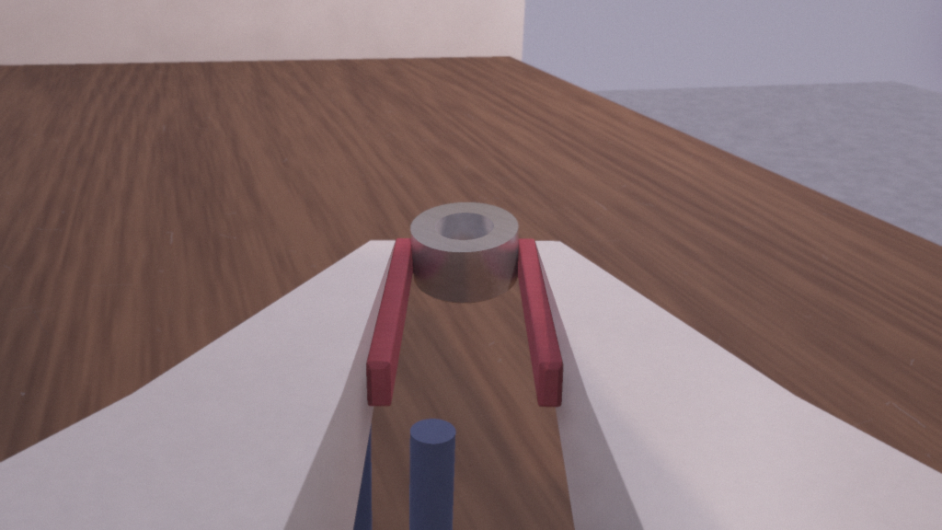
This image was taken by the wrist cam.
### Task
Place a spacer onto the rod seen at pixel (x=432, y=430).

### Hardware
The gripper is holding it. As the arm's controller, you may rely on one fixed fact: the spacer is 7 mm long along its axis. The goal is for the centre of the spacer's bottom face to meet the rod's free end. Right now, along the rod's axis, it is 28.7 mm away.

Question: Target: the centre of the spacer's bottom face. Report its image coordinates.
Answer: (465, 276)

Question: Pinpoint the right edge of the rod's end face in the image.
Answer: (455, 431)

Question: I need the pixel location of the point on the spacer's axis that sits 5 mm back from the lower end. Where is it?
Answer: (464, 242)

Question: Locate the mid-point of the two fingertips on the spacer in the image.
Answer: (465, 254)

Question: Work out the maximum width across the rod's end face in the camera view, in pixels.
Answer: 46 px

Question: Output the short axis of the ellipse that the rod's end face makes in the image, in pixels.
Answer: 25 px

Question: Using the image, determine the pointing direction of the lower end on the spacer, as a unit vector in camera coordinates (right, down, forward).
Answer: [0.02, 0.87, 0.50]

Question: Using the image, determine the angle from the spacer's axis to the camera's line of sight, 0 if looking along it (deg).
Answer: 59°

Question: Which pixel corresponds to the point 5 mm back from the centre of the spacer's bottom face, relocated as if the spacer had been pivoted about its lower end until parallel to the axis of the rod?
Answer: (467, 240)

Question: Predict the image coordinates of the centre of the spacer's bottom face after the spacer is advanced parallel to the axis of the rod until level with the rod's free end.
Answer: (459, 461)

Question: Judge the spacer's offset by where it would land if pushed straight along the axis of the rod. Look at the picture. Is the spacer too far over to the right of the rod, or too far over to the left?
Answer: right

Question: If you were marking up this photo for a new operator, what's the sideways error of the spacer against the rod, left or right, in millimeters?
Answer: Right, 4 mm

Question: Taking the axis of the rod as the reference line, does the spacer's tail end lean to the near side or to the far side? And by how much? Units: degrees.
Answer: Near side, 8°

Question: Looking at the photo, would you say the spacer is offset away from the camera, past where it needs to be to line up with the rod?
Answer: No

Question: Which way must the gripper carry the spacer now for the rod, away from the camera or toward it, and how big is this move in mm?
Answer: Away from the camera, 8 mm.

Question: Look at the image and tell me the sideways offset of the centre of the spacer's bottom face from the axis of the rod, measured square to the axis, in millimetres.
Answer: 9 mm
